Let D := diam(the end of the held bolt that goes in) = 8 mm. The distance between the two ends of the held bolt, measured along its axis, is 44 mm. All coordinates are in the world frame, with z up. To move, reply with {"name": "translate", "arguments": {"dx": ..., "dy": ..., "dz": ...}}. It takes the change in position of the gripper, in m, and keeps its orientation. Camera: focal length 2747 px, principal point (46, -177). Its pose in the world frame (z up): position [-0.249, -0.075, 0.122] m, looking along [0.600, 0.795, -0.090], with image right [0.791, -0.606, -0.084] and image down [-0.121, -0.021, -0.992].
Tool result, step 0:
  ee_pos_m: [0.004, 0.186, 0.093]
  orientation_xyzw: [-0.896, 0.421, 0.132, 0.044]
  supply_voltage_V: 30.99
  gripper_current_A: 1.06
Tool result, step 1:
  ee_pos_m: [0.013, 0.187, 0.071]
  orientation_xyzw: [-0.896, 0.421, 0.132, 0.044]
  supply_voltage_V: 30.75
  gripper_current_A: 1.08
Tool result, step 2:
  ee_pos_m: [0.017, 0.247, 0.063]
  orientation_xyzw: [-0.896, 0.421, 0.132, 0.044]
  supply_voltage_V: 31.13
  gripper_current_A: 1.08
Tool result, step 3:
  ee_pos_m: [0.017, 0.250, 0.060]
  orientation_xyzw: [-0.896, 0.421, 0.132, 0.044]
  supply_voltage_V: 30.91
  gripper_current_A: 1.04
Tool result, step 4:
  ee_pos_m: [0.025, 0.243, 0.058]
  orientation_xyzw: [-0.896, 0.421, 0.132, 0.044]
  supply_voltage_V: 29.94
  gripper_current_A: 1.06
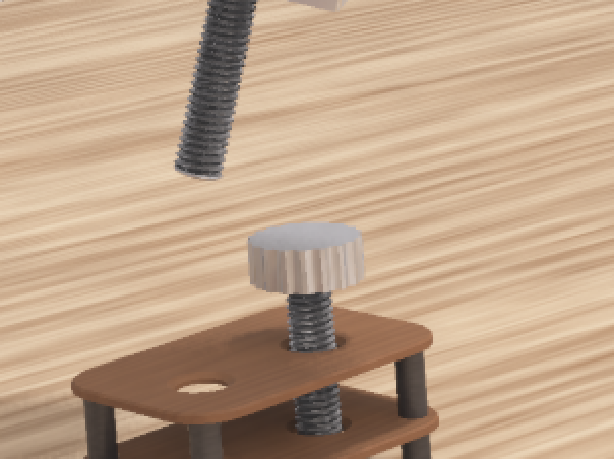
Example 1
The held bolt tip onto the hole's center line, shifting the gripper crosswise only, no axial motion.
{"name": "translate", "arguments": {"dx": 0.005, "dy": 0.010, "dz": 0.000}}
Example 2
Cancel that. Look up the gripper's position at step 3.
[0.017, 0.250, 0.060]
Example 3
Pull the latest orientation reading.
[-0.896, 0.421, 0.132, 0.044]
